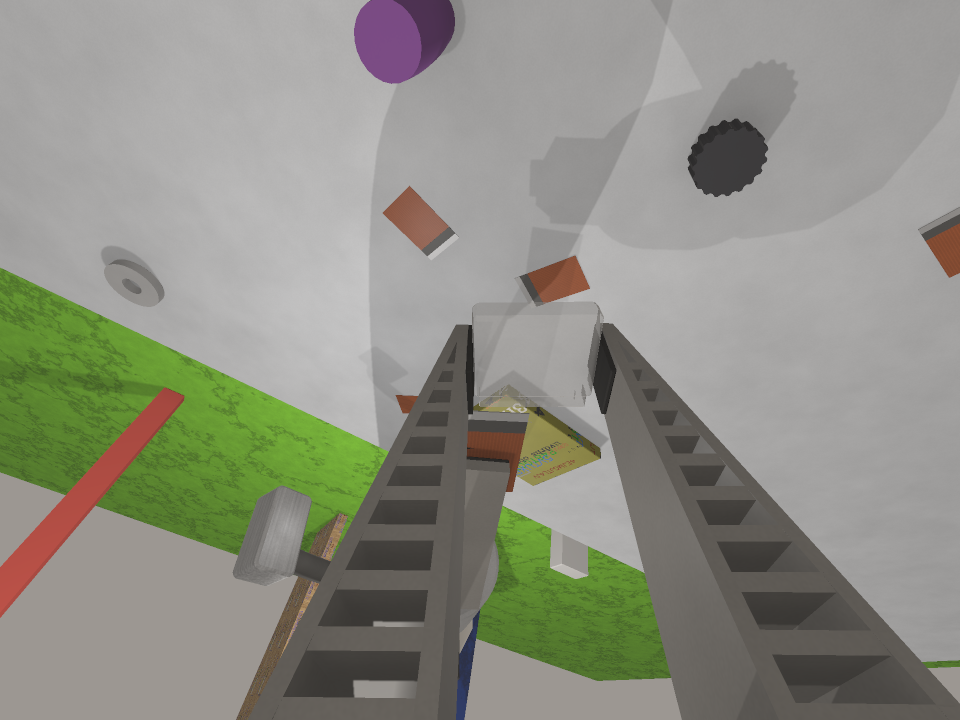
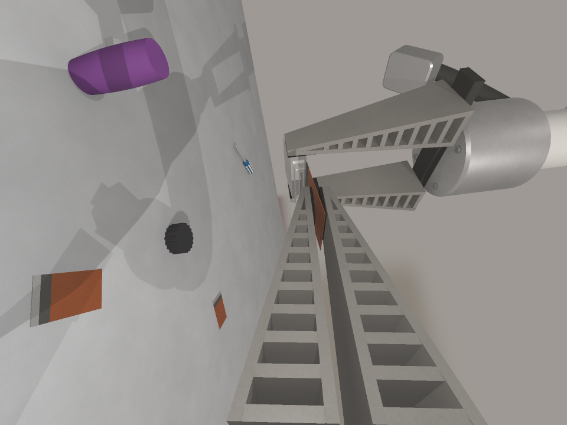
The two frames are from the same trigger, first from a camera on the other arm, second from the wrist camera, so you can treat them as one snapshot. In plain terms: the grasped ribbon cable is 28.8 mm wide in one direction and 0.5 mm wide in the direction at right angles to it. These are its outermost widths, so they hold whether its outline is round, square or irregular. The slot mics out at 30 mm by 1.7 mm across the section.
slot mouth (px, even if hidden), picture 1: (530, 400)
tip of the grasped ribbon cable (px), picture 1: (489, 411)
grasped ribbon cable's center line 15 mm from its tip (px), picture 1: (485, 440)
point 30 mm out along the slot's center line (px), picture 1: (527, 459)
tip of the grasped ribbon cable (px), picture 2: (304, 177)
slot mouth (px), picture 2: (301, 188)
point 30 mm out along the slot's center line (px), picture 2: (312, 224)
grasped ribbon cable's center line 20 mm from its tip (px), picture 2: (311, 199)
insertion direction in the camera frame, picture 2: [-0.18, -0.78, 0.60]
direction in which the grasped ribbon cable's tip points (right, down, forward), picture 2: [-0.14, -0.72, 0.68]
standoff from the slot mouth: 4.4 mm
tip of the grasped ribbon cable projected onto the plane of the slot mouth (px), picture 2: (302, 172)
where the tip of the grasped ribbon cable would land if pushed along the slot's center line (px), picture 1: (489, 402)
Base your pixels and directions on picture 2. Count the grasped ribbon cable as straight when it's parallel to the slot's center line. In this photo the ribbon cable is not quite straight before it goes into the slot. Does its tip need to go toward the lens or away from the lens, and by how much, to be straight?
Toward the lens, 6°
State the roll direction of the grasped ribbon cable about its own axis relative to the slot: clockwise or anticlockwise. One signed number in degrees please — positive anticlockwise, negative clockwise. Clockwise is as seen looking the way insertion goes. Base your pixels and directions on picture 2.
-2
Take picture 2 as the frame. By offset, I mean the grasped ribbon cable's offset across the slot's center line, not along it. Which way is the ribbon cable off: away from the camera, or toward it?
toward
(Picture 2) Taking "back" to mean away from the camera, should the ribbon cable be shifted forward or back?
back
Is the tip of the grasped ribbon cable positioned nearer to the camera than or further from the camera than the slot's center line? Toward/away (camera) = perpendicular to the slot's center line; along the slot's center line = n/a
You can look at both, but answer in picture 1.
nearer
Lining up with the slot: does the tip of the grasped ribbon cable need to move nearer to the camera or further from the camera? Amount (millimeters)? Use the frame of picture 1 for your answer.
1.8 mm further
